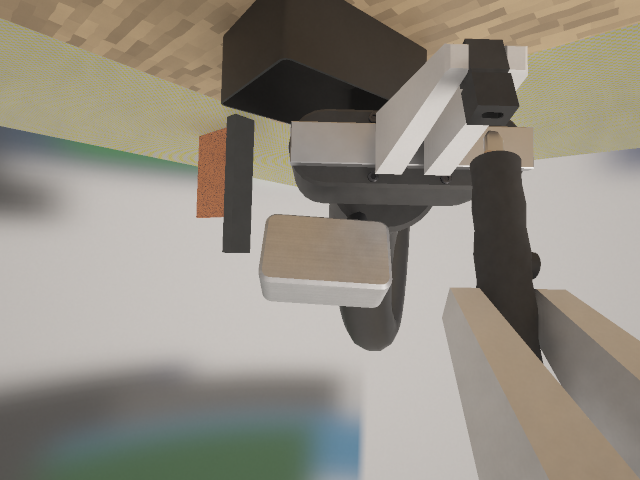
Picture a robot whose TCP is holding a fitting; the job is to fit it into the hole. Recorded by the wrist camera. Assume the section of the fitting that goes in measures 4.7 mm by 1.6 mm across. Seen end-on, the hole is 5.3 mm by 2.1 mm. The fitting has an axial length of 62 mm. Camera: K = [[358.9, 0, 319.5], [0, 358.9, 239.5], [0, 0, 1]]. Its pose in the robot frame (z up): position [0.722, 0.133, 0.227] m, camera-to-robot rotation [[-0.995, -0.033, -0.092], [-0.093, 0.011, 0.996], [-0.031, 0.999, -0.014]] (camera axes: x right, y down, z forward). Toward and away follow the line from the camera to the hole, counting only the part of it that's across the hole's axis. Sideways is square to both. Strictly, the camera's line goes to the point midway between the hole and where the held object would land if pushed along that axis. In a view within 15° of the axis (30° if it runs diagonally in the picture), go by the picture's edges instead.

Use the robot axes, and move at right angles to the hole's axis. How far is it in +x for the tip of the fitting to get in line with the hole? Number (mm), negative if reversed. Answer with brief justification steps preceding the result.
Move right ≈ 0.7 mm, along [-0.81, -0.55, -0.20]
Move away from the camera ≈ -1.0 mm, along [-0.59, 0.75, 0.31]
x: 0.7 × -0.81 + -1.0 × -0.59 = 0.0 mm
Answer: 0.0
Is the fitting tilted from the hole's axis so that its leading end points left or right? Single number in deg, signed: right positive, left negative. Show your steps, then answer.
Leading end at (492, 132)
30 mm back along its center line: (500, 243)
If it were straight, that would be at (516, 244)
The difference has a component of 14.7 px left
At about 5.24 px/mm, that's 14.7 / 5.24 = 2.8 mm
Its back end leans asin(2.8 / 30) = 5° that way, so its leading end points right
Answer: 5
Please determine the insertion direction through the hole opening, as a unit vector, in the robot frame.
[-0.02, 0.37, -0.93]
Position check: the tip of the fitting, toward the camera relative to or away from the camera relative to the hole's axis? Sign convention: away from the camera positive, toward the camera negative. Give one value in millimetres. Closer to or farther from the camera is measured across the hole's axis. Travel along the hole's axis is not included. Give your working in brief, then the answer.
Leading end at (492, 132), hole at (492, 115)
Gap along the axis ≈ 4.0 mm
Pushed straight in, it lands at (489, 119)
Its miss has a component of 2.5 px away from the camera
Scale that way ≈ 2.49 px/mm
Offset = 2.5 / 2.49 = 1.0 mm
Answer: 1.0
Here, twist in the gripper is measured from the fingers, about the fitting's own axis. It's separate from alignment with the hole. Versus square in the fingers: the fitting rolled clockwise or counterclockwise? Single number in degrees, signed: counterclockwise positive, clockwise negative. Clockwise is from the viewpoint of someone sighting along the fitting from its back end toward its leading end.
0
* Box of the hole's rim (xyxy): [481, 112, 503, 119]
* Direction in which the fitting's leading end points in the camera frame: [0.13, -0.91, 0.39]
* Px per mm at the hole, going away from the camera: 2.5
